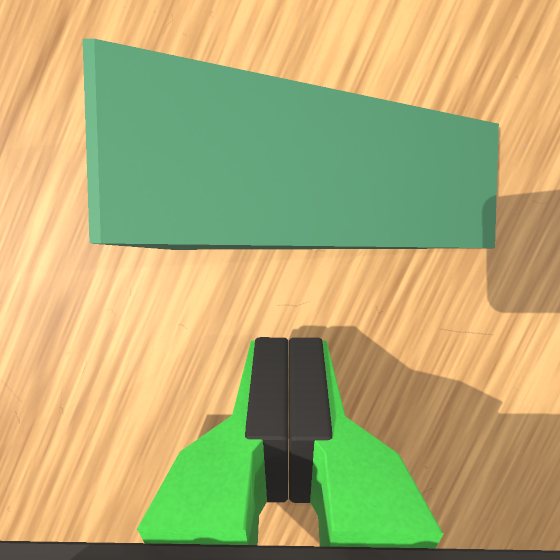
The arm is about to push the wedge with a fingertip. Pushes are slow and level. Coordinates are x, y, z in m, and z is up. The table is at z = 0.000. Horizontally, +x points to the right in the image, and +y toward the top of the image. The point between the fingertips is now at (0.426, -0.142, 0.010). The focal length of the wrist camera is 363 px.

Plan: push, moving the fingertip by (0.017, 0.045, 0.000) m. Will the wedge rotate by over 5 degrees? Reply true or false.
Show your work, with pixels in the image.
The push goes from (288, 370) to (354, 202).
In the image, it goes mostly up.
The center of mass is at (281, 178). Projected to the push's height, it's at (281, 183).
The push's line passes right of the center of mass.
Pushing up, right of the center of mass, turns it counterclockwise.
Answer: true
